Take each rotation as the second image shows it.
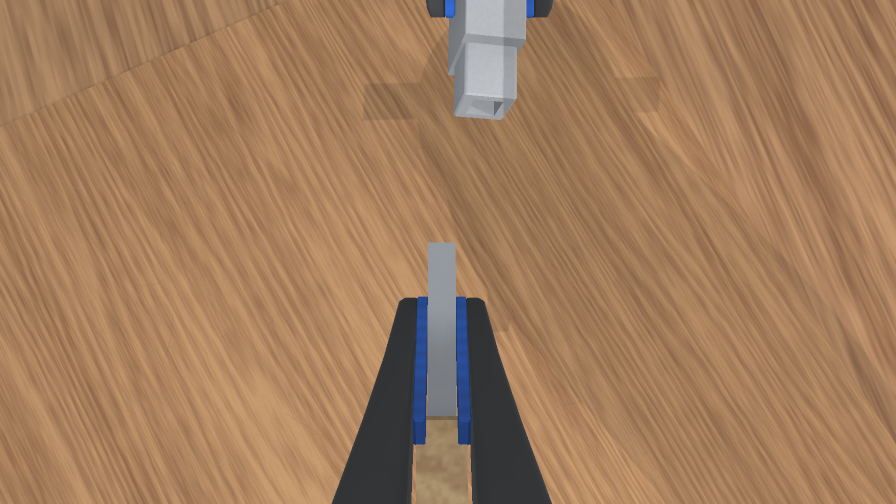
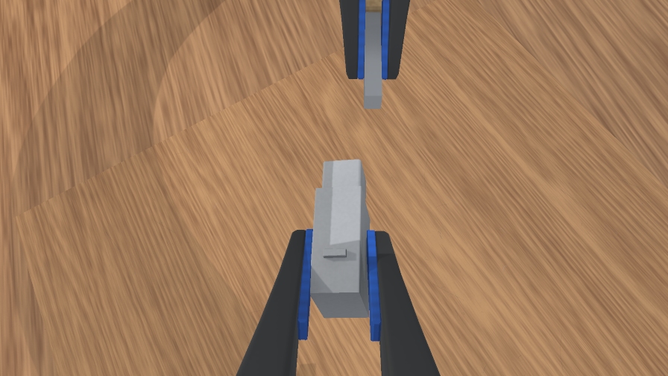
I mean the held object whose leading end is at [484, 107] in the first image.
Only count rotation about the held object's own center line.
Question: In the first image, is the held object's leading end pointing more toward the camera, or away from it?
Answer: Toward

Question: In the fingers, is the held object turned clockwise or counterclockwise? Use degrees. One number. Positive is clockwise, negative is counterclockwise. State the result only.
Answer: -10

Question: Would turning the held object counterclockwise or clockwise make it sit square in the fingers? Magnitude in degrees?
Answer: 10° clockwise
